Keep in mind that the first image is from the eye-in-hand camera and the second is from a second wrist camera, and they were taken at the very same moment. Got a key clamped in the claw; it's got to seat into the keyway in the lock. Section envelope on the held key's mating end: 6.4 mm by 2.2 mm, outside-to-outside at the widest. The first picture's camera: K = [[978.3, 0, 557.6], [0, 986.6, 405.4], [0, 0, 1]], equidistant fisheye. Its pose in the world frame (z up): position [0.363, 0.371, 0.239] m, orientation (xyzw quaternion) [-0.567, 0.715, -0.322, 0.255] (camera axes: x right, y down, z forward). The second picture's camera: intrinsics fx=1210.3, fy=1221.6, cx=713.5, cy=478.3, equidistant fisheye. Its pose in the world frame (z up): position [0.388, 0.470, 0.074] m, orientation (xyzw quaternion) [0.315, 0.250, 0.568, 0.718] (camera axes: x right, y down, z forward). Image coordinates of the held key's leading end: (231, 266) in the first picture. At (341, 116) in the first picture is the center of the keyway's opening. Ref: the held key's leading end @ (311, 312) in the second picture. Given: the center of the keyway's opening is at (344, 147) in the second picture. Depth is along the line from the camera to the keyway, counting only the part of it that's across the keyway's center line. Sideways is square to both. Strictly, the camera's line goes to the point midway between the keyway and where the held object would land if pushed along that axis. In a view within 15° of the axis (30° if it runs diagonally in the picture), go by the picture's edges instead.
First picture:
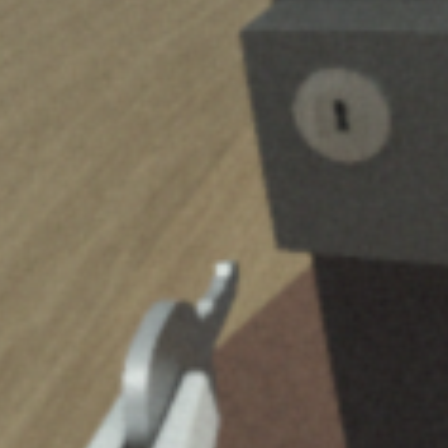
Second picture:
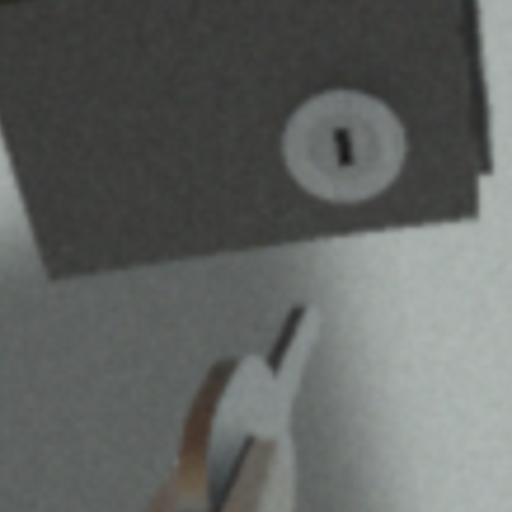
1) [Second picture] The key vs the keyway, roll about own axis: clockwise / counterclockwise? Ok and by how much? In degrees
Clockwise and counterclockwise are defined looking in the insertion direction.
Unclear from this view: probably between 9° clockwise and 22° counterclockwise. I'd look again from closer, or from another side.
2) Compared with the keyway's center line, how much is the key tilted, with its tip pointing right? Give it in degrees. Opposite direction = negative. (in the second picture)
10
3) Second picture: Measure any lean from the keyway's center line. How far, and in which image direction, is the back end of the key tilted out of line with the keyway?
10° to the left
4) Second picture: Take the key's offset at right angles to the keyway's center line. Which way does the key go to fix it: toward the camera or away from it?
Away from the camera, 2 mm.
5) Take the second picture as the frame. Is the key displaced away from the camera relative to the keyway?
No
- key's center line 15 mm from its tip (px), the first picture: (205, 324)
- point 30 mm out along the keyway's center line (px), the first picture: (280, 191)
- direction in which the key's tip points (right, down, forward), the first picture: [0.00, -0.67, 0.74]
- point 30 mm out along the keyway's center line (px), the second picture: (328, 241)
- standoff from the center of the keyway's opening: 51 mm
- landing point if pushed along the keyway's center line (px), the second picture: (341, 137)
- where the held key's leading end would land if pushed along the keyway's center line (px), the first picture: (343, 125)
